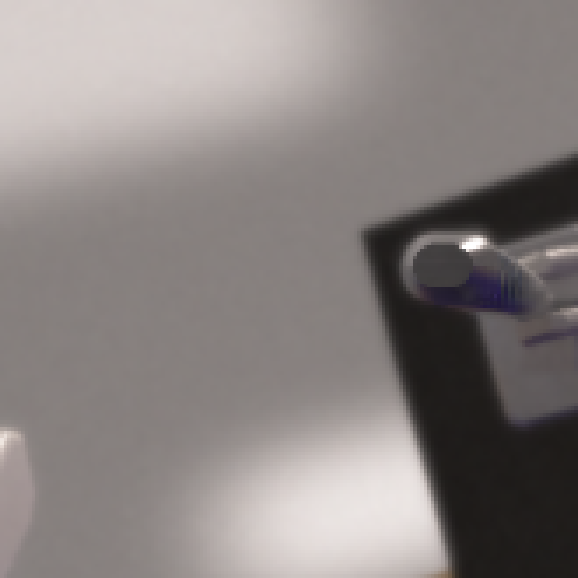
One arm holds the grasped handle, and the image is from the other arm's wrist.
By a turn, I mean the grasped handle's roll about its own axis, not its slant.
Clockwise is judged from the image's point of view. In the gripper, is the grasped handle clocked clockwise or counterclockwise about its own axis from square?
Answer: Clockwise
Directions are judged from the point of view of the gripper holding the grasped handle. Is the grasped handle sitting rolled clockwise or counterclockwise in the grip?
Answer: Counterclockwise
